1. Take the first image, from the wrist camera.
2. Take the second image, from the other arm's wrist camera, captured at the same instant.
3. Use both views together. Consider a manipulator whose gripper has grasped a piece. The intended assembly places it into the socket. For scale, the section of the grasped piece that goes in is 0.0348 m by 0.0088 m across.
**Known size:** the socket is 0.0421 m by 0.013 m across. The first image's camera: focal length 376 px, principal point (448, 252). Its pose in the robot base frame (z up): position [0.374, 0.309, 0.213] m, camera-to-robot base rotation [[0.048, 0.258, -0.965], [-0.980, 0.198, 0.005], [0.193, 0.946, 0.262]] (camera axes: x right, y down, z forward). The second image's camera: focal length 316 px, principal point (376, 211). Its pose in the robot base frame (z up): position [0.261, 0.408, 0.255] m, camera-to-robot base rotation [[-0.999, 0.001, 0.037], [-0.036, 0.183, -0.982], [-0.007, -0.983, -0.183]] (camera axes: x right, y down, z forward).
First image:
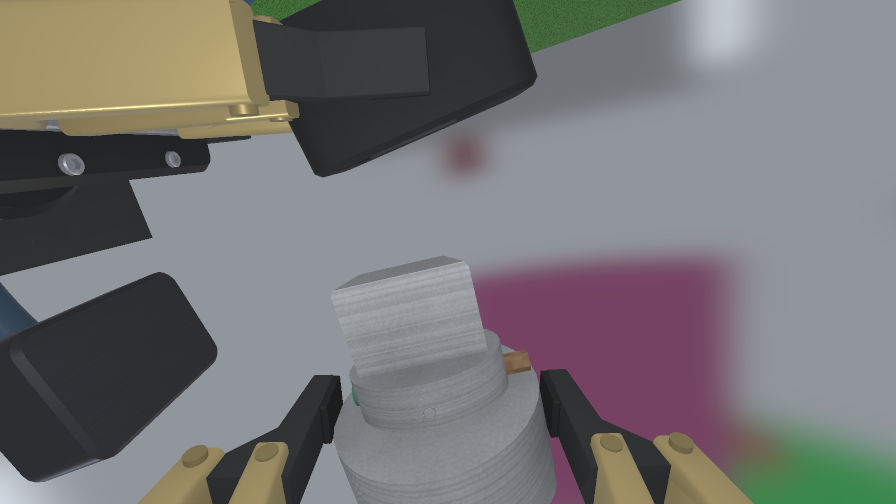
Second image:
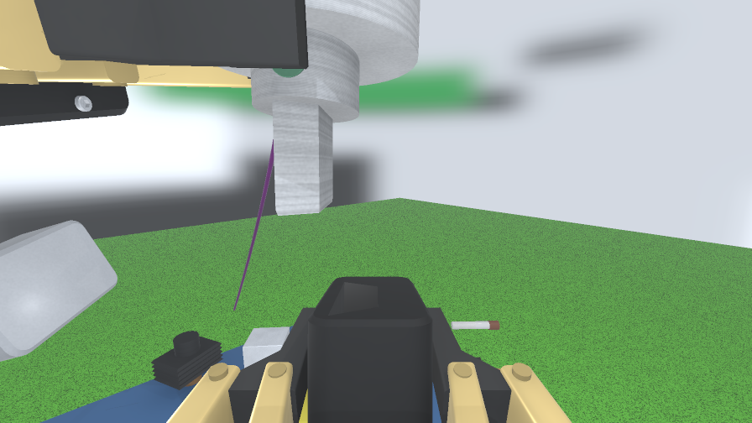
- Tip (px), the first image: (399, 270)
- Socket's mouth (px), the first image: (411, 139)
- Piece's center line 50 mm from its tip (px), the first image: (444, 427)
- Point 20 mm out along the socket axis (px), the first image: (441, 209)
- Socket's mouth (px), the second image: (357, 295)
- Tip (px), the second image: (311, 206)
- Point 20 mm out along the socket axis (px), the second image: (357, 233)
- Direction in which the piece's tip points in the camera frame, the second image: [-0.02, 0.99, 0.15]
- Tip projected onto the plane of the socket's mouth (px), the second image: (310, 308)
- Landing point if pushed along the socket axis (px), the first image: (348, 164)
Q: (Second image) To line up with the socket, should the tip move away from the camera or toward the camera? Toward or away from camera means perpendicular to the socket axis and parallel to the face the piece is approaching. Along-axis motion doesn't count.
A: Away
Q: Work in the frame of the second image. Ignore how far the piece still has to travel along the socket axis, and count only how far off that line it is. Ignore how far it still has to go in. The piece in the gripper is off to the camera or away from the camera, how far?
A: To the camera, 13 mm.
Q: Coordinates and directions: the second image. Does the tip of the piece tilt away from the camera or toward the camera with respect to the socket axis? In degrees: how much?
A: Away, 9.6 degrees
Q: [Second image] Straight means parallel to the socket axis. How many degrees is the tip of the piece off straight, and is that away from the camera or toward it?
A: 9.6°, away from the camera
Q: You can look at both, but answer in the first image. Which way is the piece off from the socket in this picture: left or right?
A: left
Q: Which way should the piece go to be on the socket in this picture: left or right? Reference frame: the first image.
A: right
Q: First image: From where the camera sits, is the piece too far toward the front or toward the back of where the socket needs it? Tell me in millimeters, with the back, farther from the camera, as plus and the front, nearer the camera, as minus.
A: -10 mm
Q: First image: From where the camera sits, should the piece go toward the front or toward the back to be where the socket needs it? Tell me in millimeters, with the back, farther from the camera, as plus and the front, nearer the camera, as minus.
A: +10 mm
